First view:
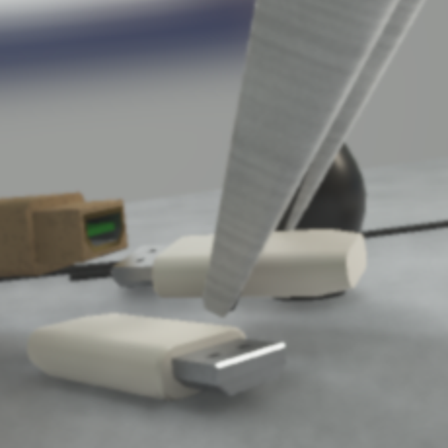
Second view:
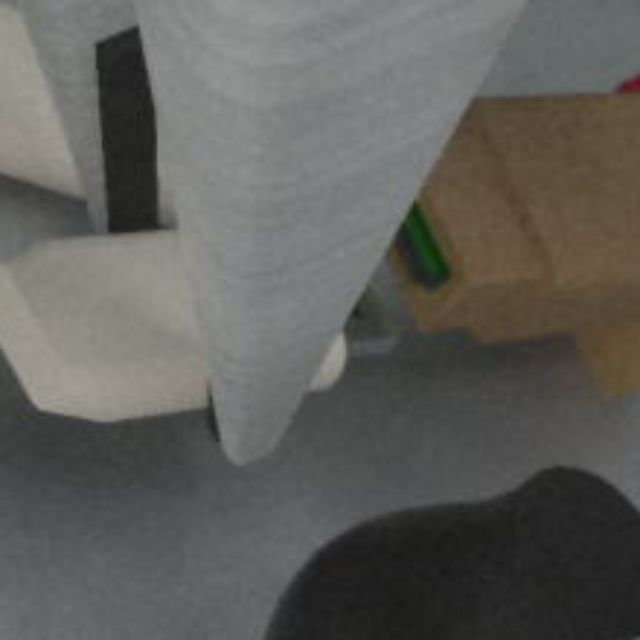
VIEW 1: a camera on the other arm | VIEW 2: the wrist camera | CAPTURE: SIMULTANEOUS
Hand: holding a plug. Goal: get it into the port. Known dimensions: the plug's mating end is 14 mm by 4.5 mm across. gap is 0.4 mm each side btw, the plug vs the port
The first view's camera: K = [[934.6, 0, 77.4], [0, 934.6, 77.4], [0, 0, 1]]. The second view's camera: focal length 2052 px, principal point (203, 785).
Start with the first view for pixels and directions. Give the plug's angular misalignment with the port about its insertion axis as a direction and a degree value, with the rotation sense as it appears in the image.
anticlockwise 9 deg
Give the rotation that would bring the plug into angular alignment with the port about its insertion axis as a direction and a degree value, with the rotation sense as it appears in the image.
clockwise 9 deg
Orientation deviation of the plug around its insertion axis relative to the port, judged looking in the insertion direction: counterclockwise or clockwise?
counterclockwise
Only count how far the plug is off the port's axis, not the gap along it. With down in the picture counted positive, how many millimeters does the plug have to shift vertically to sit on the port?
-7 mm
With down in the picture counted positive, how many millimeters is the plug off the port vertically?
7 mm
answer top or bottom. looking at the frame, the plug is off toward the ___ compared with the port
bottom
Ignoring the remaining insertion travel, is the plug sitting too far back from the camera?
Yes.
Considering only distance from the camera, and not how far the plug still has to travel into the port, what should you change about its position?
Move it closer to the camera
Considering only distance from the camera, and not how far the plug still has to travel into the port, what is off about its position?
It is too far from the camera
